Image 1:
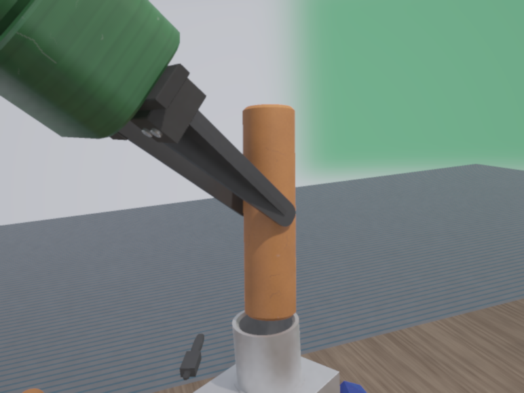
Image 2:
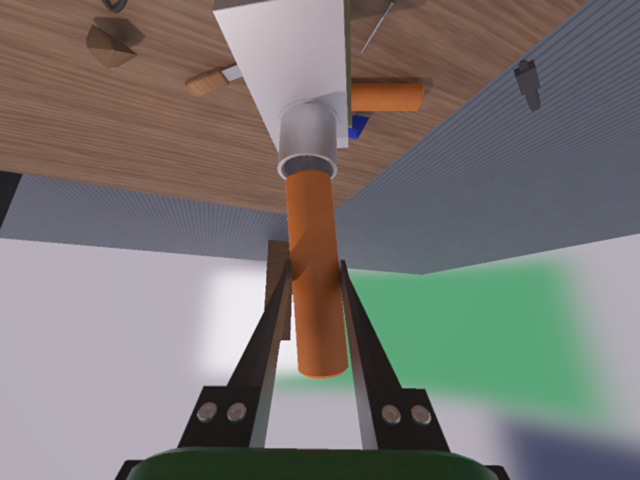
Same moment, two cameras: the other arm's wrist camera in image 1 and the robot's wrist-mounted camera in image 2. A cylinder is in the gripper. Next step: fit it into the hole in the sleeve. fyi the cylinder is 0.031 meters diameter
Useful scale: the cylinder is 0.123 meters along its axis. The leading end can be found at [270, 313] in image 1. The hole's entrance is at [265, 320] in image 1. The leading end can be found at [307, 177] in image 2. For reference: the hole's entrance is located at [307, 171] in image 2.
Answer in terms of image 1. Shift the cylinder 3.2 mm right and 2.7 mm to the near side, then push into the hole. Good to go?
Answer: Not yet. That move goes the wrong way. Swing the cylinder's rear end 3° left and 10° to the near side, pivoting on its leading end. Move the cylinder 3.2 mm left and 2.7 mm to the near side. Then slide it straight in.
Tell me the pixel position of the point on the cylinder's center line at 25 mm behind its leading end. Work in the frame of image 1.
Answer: [270, 272]
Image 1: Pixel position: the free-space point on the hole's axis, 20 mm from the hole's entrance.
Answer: [263, 288]
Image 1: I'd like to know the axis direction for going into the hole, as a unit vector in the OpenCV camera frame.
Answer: [0.06, 0.98, 0.21]
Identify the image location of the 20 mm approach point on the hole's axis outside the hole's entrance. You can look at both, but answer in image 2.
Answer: [306, 198]
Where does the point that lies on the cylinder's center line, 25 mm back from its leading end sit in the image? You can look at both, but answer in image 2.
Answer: [310, 213]
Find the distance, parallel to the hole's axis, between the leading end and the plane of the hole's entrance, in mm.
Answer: 2.5 mm
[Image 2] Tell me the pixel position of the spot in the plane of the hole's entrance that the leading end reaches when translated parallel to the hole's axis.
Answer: [307, 174]
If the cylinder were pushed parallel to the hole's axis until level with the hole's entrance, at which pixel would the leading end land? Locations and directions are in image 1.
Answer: [270, 317]
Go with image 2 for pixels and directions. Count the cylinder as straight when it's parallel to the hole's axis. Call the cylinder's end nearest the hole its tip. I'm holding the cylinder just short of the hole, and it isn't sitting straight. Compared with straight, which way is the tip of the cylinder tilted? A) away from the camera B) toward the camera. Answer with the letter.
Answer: B
